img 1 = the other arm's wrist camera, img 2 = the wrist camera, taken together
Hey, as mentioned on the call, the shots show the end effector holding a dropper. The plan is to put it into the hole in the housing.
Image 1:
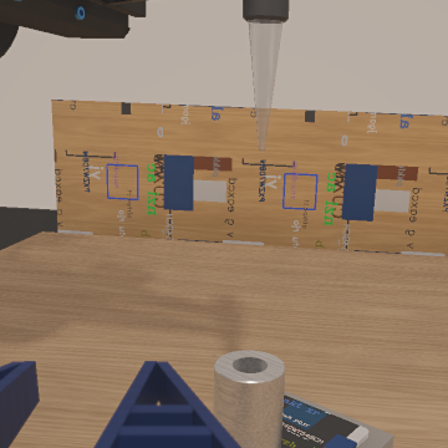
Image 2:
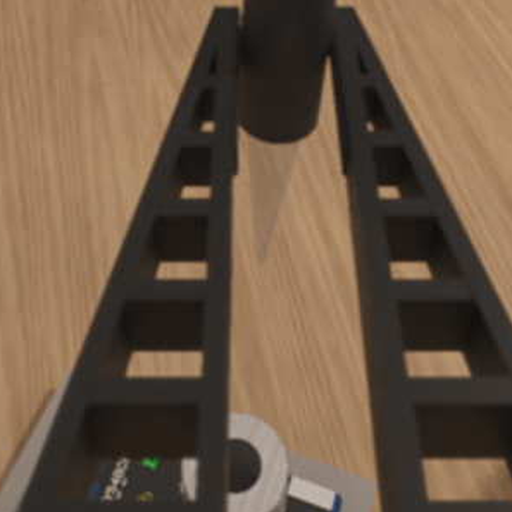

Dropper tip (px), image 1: [261, 150]
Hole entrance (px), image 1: [249, 365]
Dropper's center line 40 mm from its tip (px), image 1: [265, 26]
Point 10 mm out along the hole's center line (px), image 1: [250, 341]
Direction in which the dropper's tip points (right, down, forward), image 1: [-0.03, 0.96, 0.28]
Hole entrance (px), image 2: [235, 465]
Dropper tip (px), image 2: [261, 259]
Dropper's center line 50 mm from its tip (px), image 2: [280, 82]
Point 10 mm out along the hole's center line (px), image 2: [236, 446]
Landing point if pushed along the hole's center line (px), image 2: [250, 454]
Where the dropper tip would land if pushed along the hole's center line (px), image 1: [253, 370]

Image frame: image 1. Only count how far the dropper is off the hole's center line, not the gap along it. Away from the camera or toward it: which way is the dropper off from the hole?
toward

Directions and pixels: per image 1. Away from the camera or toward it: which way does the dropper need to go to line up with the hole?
away

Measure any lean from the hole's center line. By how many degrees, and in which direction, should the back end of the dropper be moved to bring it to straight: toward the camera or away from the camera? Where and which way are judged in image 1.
2°, away from the camera

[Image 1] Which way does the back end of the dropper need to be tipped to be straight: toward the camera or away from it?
The back end needs to be tipped away from the camera.

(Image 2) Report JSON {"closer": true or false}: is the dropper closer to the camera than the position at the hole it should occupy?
{"closer": false}

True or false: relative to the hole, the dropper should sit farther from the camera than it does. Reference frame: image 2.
False
